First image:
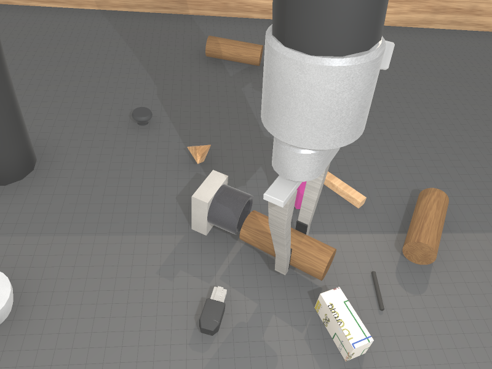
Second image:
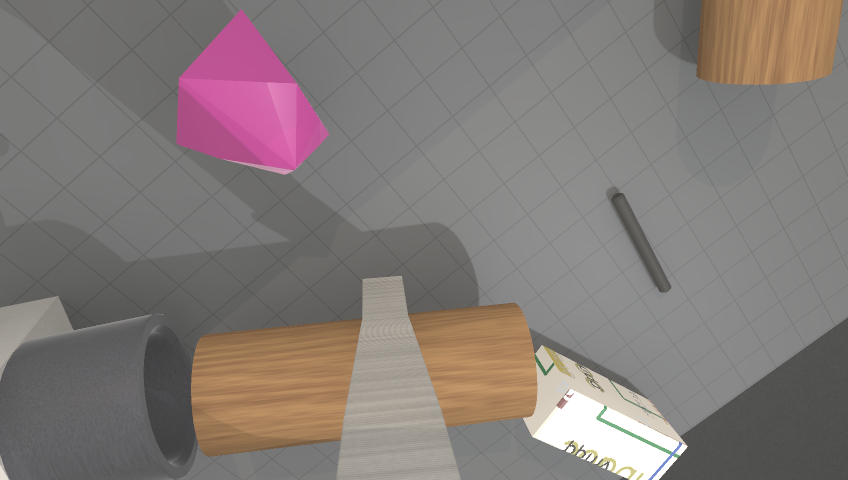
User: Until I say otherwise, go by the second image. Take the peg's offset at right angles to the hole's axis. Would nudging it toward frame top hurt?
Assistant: No
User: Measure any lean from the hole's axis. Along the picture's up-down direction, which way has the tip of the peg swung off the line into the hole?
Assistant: Upward
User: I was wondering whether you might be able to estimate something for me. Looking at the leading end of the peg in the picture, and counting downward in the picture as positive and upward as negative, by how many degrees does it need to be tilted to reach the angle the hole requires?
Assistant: +6°
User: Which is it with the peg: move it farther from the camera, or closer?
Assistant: Move it closer to the camera, 7.3 mm.
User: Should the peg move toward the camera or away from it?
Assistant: toward
